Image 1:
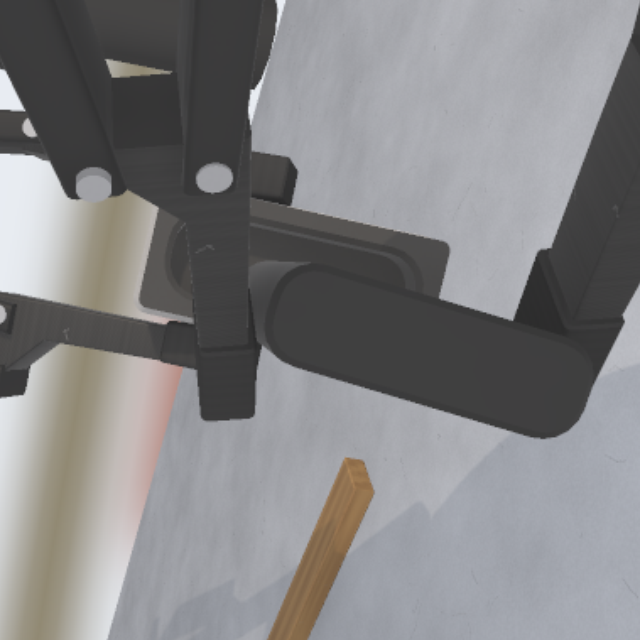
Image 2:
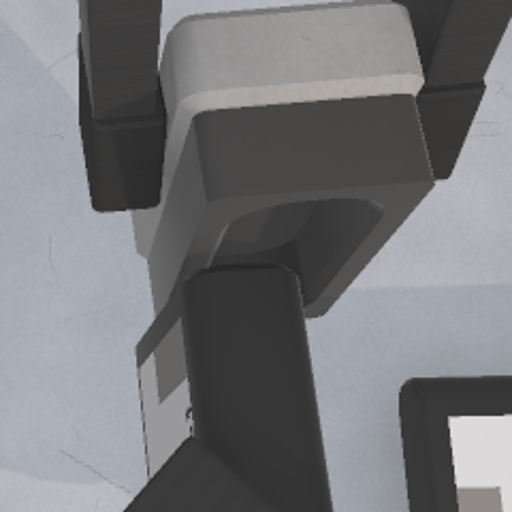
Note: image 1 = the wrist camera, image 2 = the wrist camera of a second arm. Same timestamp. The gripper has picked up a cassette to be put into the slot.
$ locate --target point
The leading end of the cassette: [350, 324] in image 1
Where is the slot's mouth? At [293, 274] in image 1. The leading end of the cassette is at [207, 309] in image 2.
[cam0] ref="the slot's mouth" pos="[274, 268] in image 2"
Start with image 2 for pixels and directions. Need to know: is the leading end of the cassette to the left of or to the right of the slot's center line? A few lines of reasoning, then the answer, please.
Leading end at [207, 309], slot at [274, 268]
Gap along the axis ≈ 1.4 mm
Pushed straight in, it lands at [206, 299]
Its miss has a component of 72.3 px to the left
Scale that way ≈ 7.27 px/mm
Offset = 72.3 / 7.27 = 9.9 mm
So: left
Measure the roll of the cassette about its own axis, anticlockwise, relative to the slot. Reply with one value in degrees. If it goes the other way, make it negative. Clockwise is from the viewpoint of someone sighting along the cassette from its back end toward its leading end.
-4
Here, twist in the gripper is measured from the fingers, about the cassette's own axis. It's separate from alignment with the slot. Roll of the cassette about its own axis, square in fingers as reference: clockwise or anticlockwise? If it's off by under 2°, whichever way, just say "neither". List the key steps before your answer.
Across its leading end, its midline runs from [162, 310] to [253, 307]
Square in the fingers, that would run from [162, 314] to [254, 303]
So it's rolled about 21° clockwise
So: clockwise
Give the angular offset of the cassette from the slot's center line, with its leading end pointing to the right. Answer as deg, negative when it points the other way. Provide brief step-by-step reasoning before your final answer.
Leading end at [207, 309]
20 mm back along its center line: [224, 449]
If it were straight, that would be at [229, 448]
The difference has a component of 4.8 px to the left
At about 7.31 px/mm, that's 4.8 / 7.31 = 0.7 mm
Its back end leans asin(0.7 / 20) = 2° that way, so its leading end points to the right
So: 2
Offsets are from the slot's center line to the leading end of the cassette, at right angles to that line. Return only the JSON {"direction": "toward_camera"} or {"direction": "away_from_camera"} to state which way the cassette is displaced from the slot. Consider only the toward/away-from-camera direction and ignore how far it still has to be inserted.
{"direction": "away_from_camera"}
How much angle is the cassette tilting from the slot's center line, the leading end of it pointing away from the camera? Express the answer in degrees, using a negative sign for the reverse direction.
-1
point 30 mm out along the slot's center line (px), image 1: [315, 272]
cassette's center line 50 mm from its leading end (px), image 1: [416, 347]
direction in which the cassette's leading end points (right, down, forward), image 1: [0.01, -0.10, 0.99]
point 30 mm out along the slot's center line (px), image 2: [314, 494]
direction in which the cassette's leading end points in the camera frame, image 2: [-0.04, -0.93, 0.36]
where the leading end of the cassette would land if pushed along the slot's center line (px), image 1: [349, 324]
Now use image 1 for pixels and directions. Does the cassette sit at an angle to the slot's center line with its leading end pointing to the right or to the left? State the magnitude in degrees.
left, 1°
